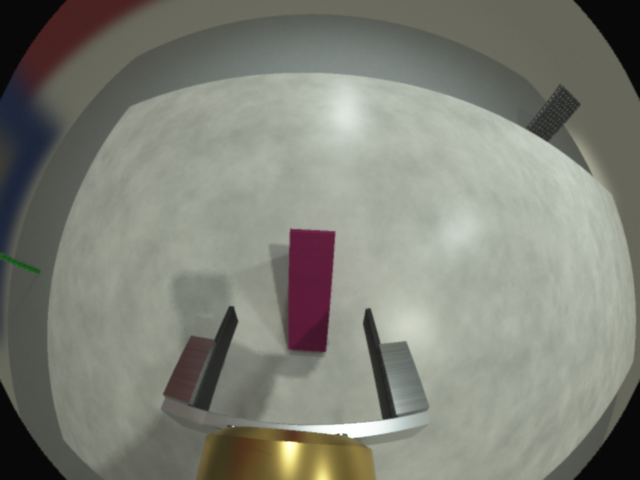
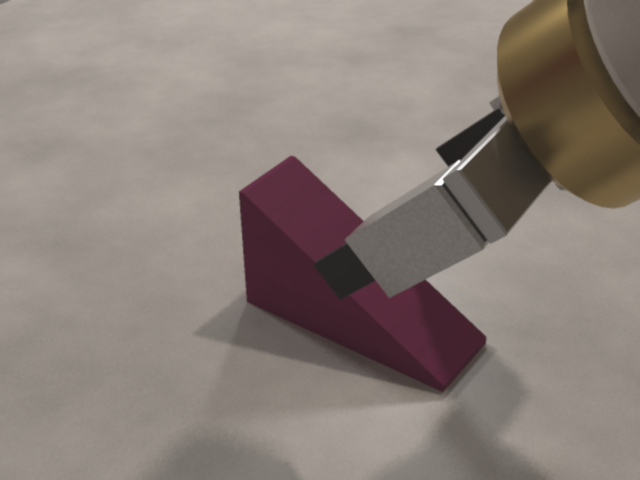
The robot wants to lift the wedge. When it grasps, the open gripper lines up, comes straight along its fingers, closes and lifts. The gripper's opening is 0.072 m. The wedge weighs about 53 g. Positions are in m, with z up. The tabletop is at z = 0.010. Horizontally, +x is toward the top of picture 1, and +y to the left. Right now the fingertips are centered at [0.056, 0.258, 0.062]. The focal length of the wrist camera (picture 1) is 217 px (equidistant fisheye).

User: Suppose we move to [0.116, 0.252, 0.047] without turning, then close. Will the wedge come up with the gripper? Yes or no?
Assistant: Yes
